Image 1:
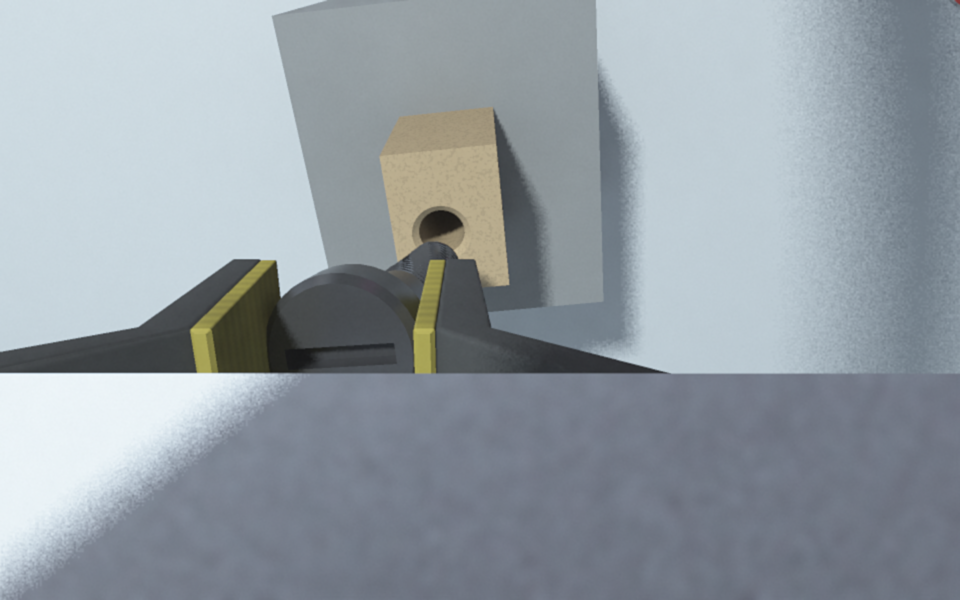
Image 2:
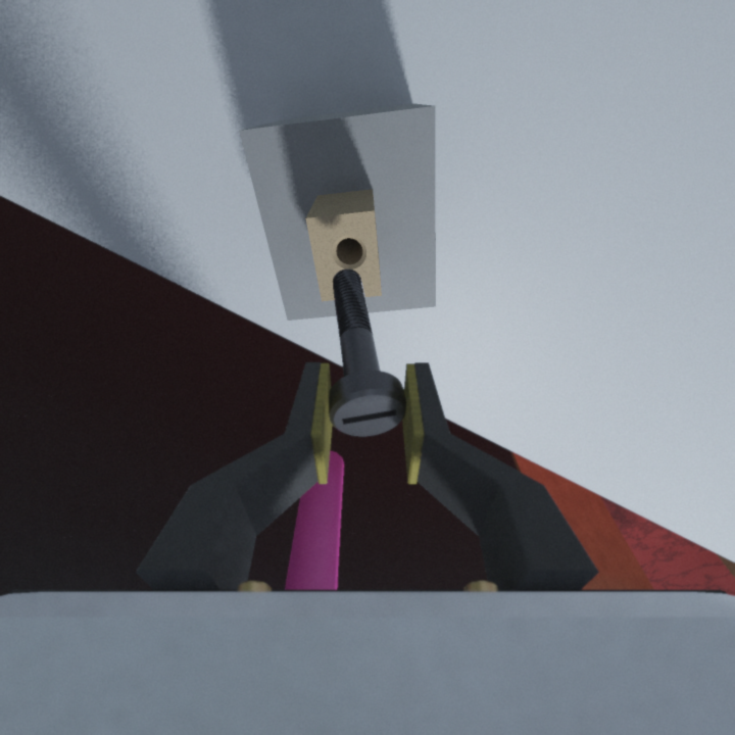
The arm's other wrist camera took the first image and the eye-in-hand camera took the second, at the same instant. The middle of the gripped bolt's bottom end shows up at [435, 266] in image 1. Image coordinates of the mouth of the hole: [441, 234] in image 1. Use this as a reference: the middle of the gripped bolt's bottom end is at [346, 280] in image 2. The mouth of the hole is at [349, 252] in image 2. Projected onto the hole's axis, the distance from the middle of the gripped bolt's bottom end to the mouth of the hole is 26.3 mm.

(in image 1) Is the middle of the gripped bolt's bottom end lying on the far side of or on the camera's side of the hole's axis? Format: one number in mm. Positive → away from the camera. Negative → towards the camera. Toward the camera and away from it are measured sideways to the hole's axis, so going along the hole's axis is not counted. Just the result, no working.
-2.4

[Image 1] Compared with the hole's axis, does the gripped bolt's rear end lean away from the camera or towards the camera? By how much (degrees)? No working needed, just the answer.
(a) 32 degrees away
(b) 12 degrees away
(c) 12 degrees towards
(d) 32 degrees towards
c

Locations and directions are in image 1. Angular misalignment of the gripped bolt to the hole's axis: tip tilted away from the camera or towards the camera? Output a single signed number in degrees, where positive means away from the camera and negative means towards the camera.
12
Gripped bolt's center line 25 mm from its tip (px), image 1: [410, 290]
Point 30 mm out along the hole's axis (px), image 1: [434, 282]
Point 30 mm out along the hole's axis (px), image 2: [346, 278]
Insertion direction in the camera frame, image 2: [0.00, -0.58, 0.82]
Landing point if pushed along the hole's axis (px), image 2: [349, 258]
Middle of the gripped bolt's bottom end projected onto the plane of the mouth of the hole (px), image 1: [441, 225]

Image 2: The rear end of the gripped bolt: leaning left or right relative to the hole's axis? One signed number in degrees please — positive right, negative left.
9
